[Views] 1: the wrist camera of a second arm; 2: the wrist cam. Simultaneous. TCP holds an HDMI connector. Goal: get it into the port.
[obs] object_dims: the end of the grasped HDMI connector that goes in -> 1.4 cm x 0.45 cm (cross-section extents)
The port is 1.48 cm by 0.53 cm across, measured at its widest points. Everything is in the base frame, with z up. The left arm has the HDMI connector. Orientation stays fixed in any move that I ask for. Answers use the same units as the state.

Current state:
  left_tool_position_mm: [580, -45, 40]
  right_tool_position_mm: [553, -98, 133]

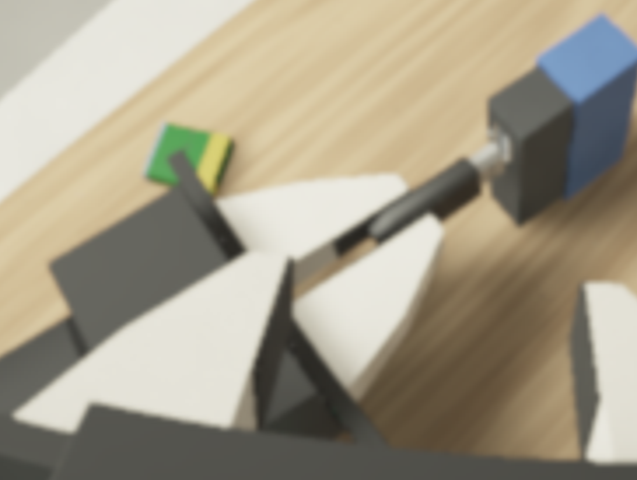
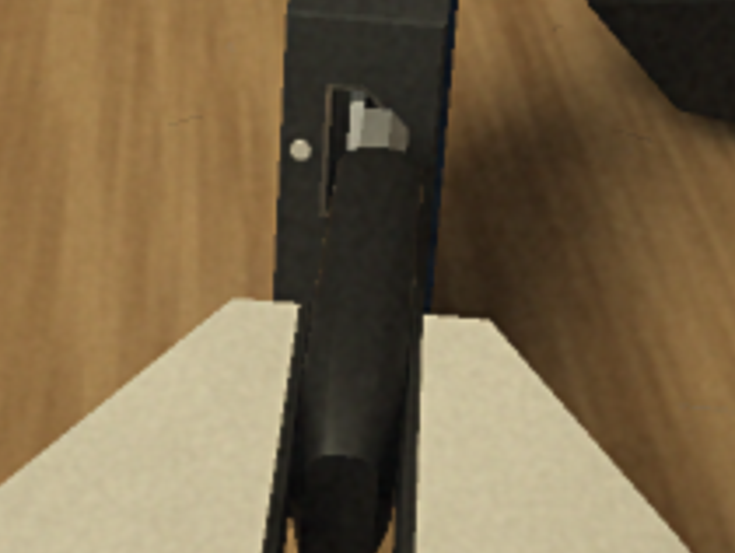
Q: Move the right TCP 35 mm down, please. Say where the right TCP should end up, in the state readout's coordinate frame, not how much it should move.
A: [553, -98, 98]
